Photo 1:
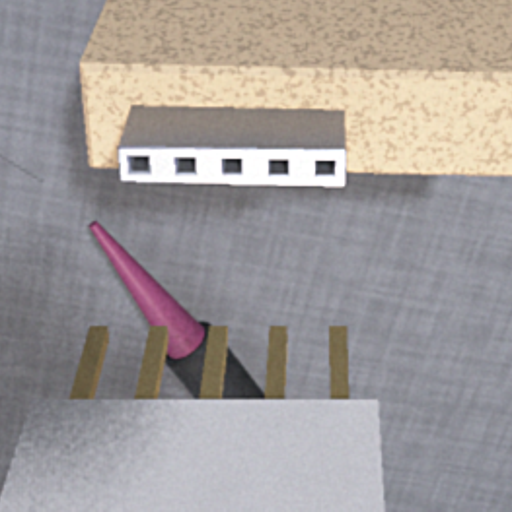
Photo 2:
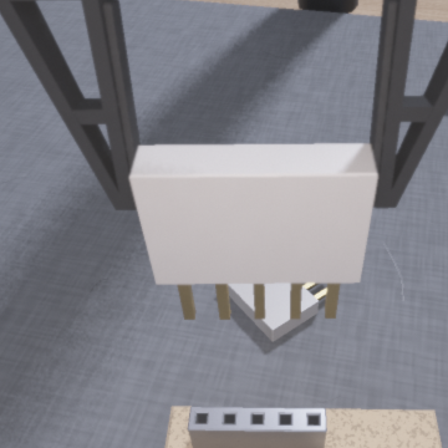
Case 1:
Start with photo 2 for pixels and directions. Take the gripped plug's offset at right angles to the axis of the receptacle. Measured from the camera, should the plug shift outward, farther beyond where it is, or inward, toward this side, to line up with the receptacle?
Inward

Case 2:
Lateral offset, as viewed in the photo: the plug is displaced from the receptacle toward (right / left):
Right

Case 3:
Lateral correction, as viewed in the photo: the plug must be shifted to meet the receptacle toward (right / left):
Left

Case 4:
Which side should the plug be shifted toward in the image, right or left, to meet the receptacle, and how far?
Left, 2 mm
